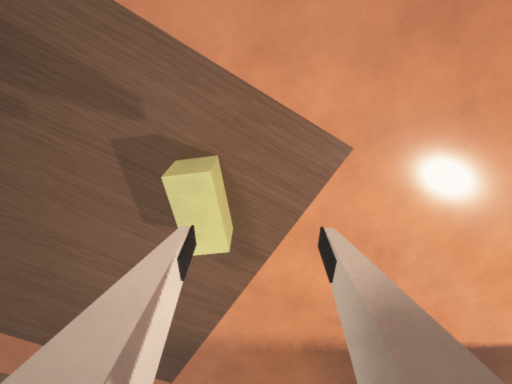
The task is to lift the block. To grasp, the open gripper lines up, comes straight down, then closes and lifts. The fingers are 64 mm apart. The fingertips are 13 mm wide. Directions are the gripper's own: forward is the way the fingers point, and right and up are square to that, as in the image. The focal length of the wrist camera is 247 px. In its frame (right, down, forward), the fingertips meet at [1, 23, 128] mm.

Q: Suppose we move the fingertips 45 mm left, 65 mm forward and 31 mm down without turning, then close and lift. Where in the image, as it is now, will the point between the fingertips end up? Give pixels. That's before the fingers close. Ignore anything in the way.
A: [201, 216]

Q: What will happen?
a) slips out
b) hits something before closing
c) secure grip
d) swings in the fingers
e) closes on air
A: c
